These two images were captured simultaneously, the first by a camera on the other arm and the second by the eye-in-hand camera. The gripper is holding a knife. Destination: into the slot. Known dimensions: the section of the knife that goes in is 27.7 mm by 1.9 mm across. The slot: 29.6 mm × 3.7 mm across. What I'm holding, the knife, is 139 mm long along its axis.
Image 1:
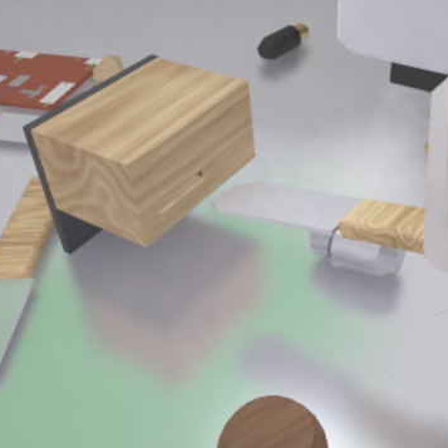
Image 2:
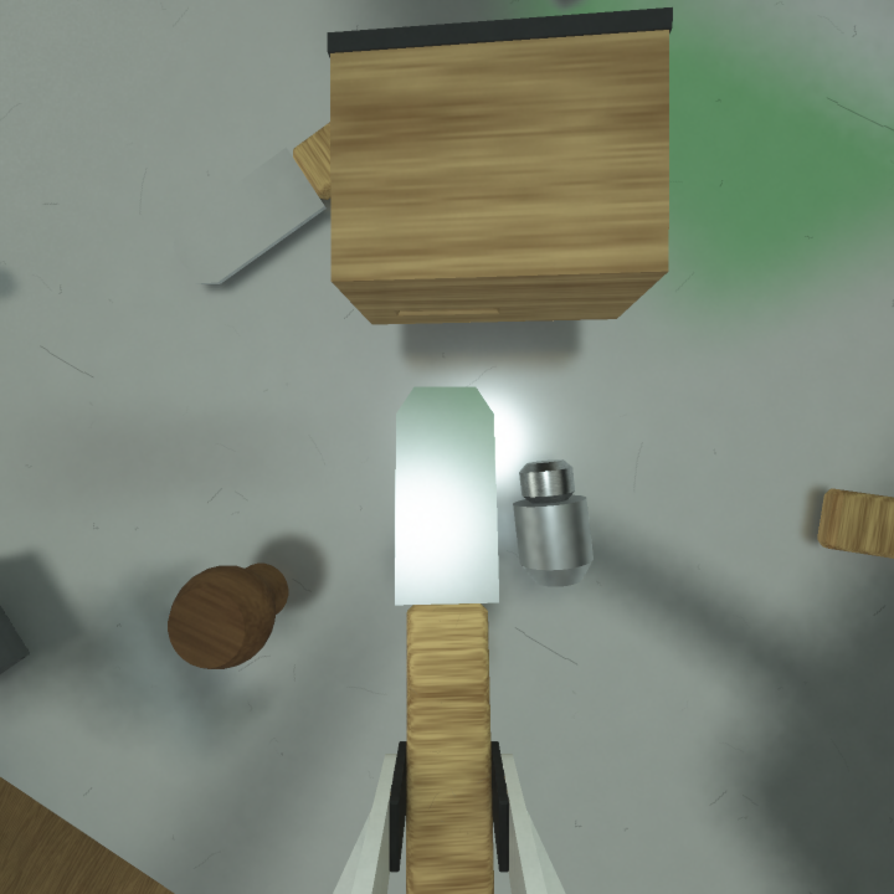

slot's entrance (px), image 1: (182, 191)
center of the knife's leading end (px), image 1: (223, 193)
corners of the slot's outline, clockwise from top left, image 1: (159, 205), (203, 170), (204, 177), (160, 212)
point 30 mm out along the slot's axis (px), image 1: (238, 211)
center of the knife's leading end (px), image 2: (445, 387)
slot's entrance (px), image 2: (447, 312)
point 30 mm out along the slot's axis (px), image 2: (447, 411)
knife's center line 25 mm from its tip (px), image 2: (446, 474)
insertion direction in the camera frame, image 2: [0.00, -1.00, -0.01]
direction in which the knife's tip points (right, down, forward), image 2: [-0.01, -0.99, 0.15]
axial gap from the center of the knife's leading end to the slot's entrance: 23.5 mm
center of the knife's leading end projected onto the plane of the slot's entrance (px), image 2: (445, 304)
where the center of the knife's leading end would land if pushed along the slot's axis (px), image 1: (180, 177)

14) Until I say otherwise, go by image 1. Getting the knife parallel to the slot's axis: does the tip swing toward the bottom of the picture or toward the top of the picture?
up

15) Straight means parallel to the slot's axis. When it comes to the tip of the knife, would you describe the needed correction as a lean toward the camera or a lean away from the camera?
Toward

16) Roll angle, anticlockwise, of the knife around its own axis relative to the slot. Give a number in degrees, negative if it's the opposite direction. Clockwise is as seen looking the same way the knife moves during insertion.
-8

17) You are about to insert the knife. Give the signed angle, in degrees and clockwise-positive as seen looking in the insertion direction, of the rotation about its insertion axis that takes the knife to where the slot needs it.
-8°

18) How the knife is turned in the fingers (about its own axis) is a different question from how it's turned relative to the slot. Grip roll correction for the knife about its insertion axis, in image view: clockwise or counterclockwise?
counterclockwise

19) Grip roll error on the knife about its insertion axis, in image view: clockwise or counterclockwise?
clockwise

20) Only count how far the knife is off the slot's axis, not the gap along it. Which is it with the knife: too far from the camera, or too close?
Too close to the camera, 5.1 mm.
